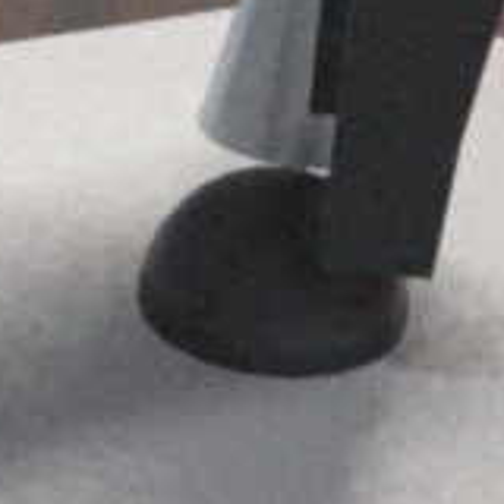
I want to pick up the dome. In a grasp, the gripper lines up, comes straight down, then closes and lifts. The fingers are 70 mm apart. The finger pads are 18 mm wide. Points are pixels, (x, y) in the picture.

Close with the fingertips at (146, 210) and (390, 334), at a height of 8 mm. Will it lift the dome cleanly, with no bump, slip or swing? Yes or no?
Yes
